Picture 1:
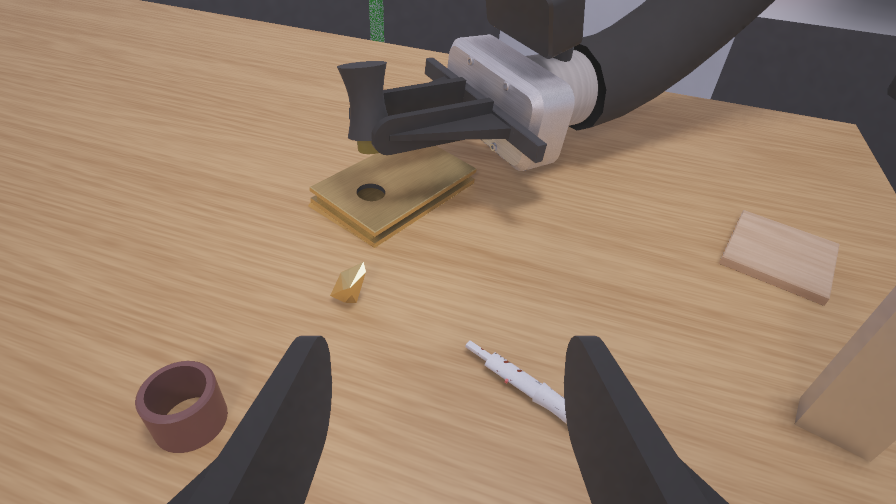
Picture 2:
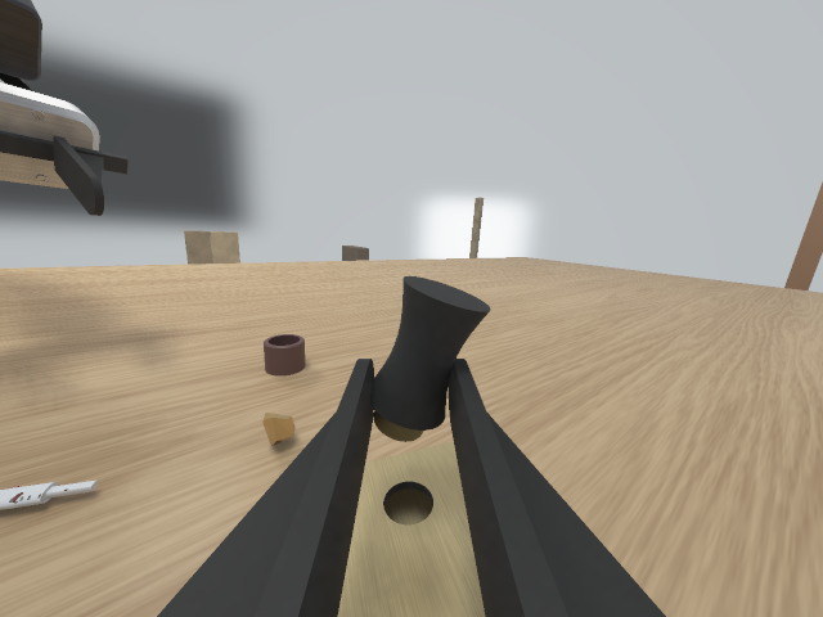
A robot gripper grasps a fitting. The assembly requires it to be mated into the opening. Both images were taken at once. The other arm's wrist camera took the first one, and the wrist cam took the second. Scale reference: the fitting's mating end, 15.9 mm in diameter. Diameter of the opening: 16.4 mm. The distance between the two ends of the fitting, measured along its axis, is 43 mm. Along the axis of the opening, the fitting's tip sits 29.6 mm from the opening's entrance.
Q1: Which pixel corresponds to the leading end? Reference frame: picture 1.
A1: (373, 150)
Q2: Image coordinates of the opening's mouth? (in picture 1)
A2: (371, 192)
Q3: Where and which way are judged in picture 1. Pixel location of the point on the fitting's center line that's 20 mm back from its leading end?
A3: (368, 111)
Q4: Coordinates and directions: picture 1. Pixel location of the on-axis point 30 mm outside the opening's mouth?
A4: (371, 146)
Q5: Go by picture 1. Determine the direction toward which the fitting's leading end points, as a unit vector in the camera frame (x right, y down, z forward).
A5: [0.07, 0.89, 0.45]
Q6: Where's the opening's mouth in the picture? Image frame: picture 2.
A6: (408, 501)
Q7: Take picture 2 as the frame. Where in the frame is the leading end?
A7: (398, 423)
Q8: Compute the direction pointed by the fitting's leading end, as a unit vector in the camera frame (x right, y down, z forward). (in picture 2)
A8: [-0.31, 0.91, 0.27]
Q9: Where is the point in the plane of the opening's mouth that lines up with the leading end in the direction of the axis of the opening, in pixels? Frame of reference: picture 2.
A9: (400, 501)
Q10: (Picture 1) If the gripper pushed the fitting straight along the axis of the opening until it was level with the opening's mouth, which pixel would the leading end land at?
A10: (372, 194)
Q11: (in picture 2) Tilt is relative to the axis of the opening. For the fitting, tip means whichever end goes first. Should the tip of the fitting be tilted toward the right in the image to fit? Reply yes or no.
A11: yes
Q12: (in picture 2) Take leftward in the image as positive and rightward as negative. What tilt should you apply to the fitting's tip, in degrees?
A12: -19°
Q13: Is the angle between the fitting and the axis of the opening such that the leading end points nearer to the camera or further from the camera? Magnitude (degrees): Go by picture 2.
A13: 2 deg further
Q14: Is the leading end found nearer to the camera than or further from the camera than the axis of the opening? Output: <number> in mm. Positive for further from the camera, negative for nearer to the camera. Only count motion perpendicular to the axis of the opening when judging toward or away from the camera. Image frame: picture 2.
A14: 0.3
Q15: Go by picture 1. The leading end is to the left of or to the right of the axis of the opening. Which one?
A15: Right
